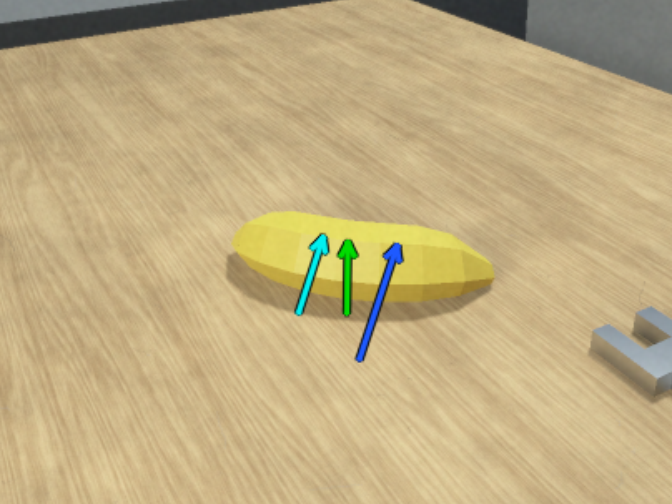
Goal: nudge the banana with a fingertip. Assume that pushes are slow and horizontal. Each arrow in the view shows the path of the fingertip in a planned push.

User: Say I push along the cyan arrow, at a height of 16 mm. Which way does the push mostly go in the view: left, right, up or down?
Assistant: up

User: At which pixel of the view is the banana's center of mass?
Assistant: (349, 256)

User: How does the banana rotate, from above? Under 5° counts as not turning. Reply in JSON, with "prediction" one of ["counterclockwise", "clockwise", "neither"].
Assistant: {"prediction": "clockwise"}
